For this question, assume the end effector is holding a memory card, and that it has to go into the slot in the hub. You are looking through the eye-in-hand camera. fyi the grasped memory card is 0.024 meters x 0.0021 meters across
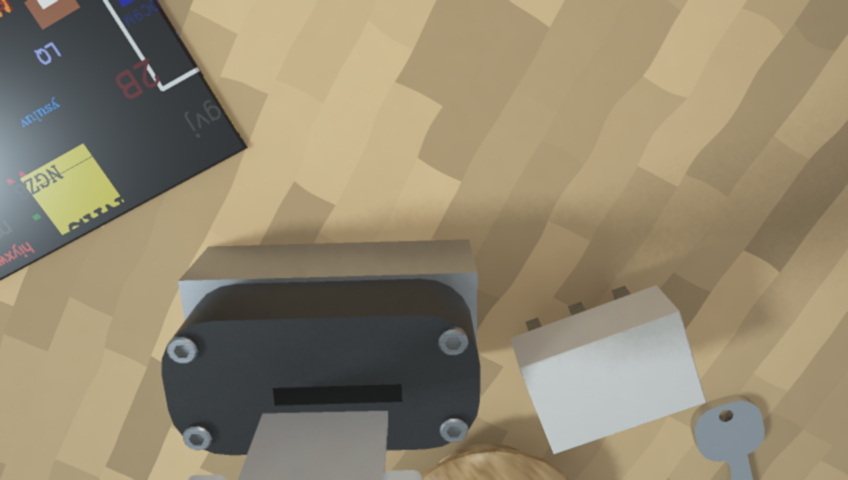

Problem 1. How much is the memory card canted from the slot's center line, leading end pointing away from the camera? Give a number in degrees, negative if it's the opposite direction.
0.0

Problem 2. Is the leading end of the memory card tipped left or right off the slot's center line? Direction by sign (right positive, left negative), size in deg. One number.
0.0

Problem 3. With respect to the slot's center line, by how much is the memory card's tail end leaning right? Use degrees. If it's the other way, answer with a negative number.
0.0

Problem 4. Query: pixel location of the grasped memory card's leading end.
[325, 416]

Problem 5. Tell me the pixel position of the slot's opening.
[337, 394]

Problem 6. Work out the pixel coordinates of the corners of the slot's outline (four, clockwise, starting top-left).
[272, 387], [401, 384], [402, 401], [274, 405]

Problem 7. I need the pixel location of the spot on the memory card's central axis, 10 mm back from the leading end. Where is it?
[318, 449]

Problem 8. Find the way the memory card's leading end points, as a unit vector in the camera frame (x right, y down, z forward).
[-0.02, -0.34, 0.94]

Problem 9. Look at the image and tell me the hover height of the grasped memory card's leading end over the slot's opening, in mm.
7.4

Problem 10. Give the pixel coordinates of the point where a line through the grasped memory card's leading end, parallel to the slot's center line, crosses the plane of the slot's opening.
[330, 394]

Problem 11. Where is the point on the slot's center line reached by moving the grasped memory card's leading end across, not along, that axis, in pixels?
[333, 416]
